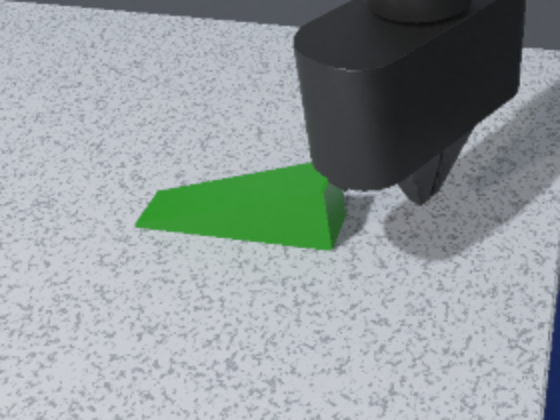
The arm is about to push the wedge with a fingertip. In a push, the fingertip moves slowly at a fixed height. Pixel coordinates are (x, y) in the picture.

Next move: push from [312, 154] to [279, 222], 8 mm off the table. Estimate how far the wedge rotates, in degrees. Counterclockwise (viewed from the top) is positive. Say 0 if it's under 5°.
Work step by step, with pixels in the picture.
In the picture, it goes mostly down.
The center of mass is at [265, 206]. Projected to the push's height, it's at [267, 214].
The push's line passes right of the center of mass.
Pushing down, right of the center of mass, turns it clockwise.
Answer: -33
